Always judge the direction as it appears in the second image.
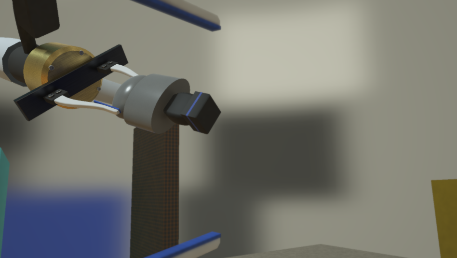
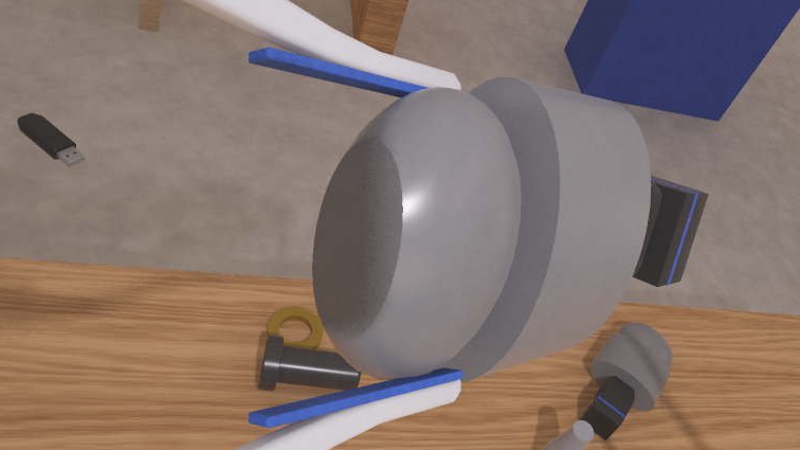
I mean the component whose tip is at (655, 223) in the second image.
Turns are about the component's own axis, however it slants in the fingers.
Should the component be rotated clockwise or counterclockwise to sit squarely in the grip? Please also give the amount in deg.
Counterclockwise, 19°
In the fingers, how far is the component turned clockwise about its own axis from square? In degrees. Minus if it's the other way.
19
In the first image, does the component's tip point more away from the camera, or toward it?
Toward
